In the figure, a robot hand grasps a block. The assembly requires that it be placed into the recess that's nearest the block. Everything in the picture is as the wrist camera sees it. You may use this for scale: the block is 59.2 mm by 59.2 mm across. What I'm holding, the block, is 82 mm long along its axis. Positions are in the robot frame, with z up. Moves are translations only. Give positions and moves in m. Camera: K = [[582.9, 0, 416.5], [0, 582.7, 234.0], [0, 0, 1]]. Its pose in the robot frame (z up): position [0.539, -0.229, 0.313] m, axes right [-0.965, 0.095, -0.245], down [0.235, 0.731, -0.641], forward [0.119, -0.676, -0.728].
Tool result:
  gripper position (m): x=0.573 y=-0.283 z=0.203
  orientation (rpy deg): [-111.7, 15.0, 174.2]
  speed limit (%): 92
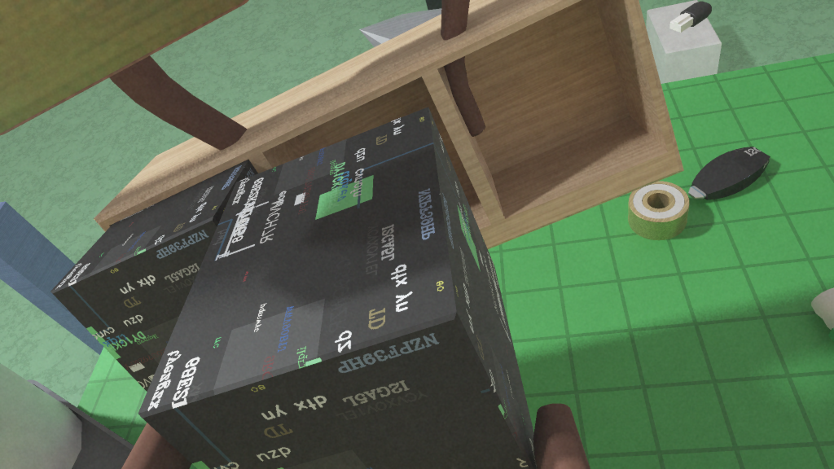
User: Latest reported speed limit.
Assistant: 92%
